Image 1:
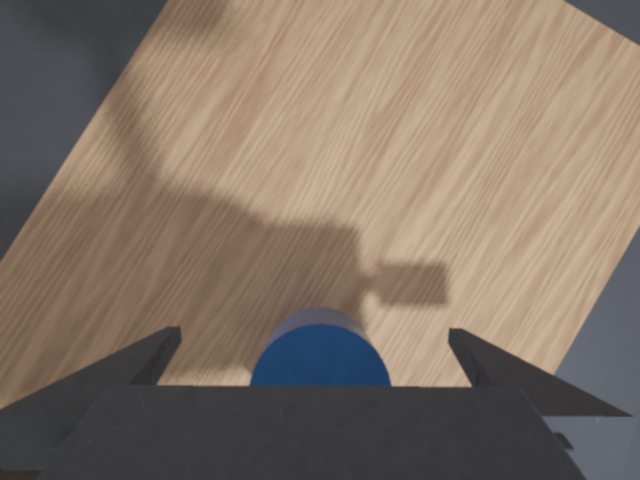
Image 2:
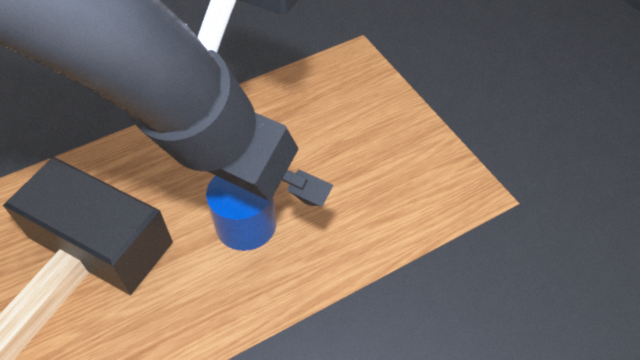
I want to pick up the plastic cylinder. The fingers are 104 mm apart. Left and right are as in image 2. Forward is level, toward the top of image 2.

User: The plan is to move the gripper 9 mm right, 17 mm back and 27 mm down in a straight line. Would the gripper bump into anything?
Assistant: No.
